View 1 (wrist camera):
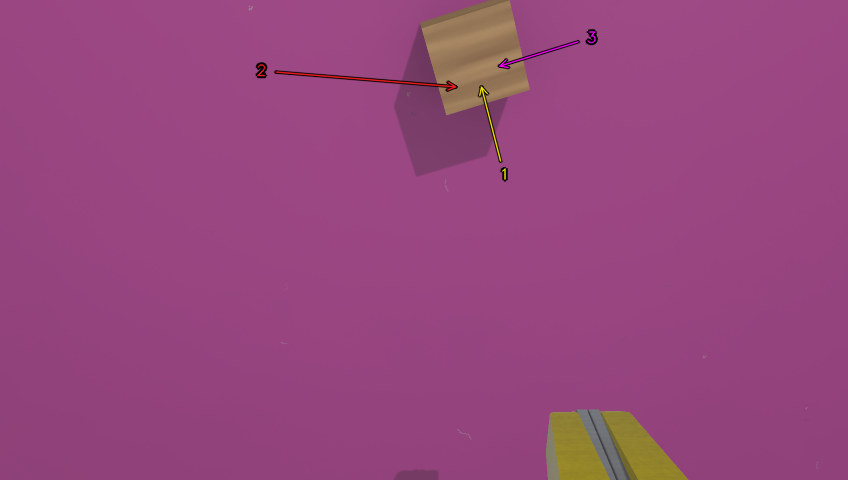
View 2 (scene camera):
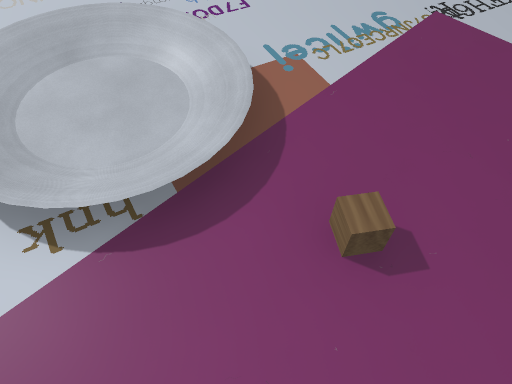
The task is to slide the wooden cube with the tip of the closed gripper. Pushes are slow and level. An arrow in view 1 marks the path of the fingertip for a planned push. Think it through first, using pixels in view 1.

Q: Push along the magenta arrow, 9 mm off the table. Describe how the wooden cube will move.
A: Center of mass: (472, 54)
Path: (578, 41) to (499, 66)
Looking along the push, its line passes 5 mm left of the center of mass.
Pushing on the left turns it clockwise.
Answer: It slides, and turns clockwise by about 15° (seen from above).
